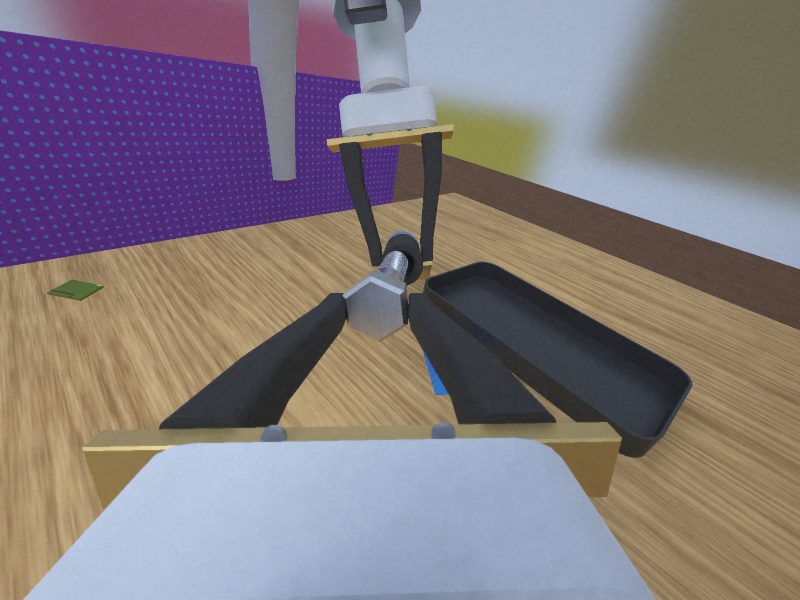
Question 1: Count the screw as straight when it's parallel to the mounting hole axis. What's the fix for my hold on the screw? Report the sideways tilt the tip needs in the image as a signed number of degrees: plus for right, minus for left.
-4°

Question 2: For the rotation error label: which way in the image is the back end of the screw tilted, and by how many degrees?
Left, 4°

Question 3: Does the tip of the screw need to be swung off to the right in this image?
No.

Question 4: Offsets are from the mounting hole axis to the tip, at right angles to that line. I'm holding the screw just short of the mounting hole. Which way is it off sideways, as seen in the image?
Left.

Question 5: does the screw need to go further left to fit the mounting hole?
no

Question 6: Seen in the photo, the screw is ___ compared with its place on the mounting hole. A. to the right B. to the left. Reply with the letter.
B

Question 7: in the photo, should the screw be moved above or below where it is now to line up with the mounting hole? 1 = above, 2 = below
2

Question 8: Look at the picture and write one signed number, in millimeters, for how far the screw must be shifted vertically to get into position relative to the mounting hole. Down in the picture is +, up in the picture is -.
+3 mm
